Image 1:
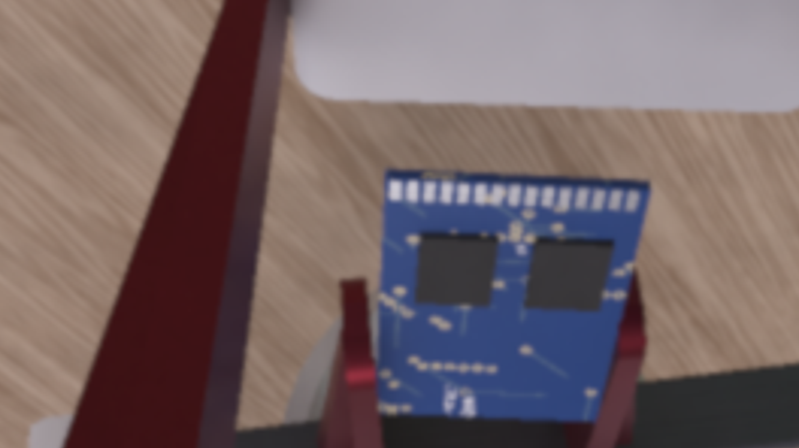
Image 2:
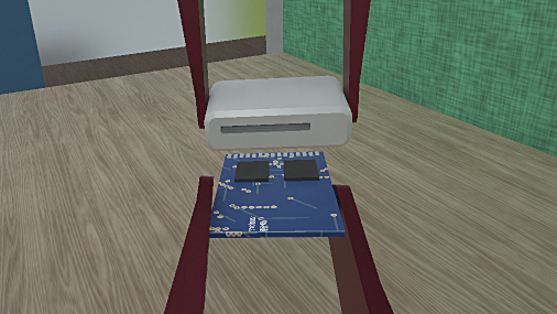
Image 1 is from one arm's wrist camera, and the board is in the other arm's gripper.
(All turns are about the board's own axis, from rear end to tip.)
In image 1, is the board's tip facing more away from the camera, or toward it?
Toward
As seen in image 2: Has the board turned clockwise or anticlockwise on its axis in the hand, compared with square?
Anticlockwise
